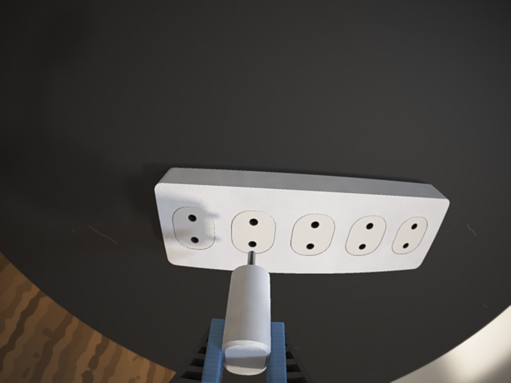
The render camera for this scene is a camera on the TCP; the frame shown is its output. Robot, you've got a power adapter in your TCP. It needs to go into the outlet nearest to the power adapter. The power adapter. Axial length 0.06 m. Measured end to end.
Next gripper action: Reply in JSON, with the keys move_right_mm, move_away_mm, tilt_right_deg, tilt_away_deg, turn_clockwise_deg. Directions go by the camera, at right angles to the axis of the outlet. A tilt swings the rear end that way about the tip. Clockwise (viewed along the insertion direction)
{"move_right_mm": 0.0, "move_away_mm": 0.0, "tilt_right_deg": 0, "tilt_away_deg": 0, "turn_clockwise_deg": 0}
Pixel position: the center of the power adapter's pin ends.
(251, 264)
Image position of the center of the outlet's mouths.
(253, 233)
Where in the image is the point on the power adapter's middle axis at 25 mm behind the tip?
(249, 299)
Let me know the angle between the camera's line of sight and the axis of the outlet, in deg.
38
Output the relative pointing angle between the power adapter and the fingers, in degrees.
0
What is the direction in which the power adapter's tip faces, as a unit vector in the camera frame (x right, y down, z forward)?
[0.04, -0.47, 0.88]
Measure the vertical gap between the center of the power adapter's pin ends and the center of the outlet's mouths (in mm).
30
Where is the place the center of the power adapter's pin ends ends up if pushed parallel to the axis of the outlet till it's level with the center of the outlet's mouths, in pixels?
(253, 233)
